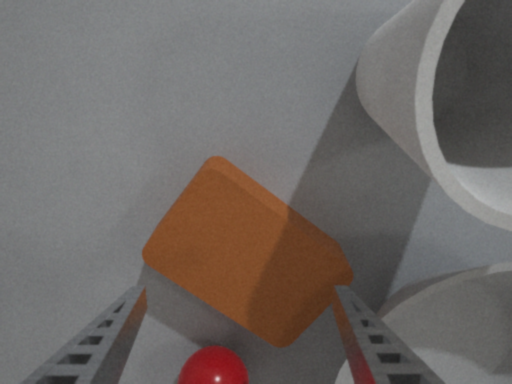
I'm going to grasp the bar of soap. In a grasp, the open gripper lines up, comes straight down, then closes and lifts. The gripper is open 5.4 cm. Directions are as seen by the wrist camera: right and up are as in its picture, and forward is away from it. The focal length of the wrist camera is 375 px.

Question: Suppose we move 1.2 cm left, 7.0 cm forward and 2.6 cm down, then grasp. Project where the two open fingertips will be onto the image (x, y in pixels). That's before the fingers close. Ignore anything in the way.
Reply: (163, 311) and (277, 311)

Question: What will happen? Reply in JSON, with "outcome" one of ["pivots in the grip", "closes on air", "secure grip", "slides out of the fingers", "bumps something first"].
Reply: {"outcome": "bumps something first"}
